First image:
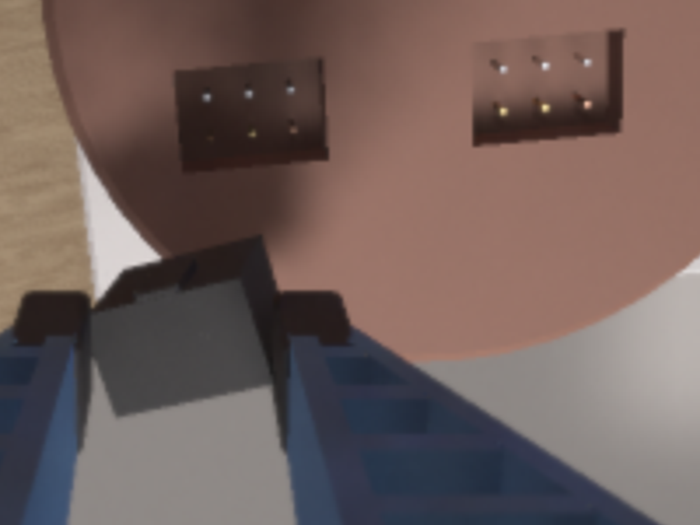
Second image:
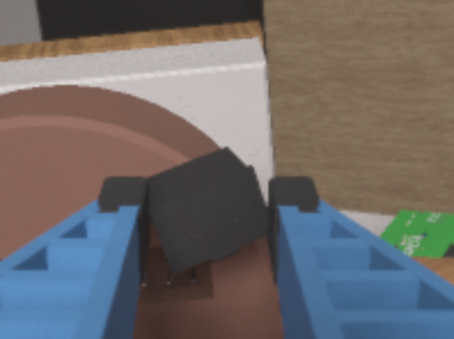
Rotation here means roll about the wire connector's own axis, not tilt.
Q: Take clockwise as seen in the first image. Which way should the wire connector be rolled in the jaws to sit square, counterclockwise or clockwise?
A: Clockwise
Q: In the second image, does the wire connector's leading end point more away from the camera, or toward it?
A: Away
